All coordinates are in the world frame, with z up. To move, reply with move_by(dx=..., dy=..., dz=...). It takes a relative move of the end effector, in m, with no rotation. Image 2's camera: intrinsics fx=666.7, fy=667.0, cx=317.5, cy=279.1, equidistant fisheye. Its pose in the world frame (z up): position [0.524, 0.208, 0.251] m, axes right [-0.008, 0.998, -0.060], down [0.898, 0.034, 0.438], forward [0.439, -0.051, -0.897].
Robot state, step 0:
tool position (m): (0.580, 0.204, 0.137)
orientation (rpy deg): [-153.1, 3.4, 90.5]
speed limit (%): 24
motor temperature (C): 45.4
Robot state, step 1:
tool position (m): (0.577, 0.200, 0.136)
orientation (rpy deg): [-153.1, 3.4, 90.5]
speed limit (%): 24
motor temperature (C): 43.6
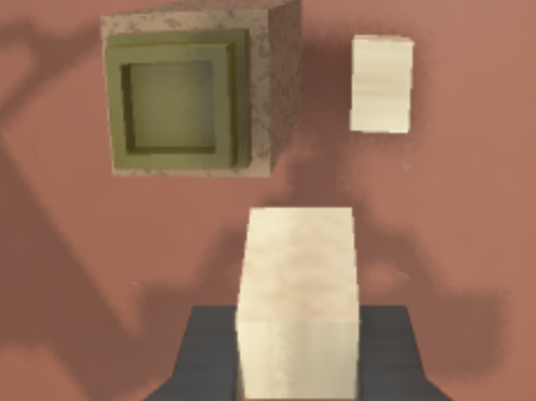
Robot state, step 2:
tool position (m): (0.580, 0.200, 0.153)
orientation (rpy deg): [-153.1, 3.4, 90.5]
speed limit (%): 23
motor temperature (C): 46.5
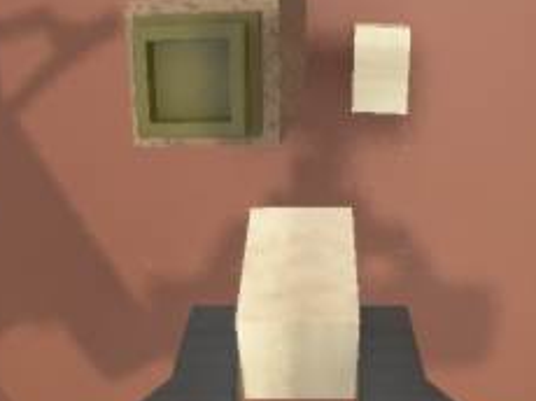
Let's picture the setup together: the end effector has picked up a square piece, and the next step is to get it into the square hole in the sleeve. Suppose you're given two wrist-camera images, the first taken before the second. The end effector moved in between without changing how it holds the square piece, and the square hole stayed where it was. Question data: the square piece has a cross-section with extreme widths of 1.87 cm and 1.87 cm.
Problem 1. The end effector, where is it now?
(0.580, 0.200, 0.153)

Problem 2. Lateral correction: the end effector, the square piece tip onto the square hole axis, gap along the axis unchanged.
move_by(dx=-0.028, dy=-0.028, dz=0.000)
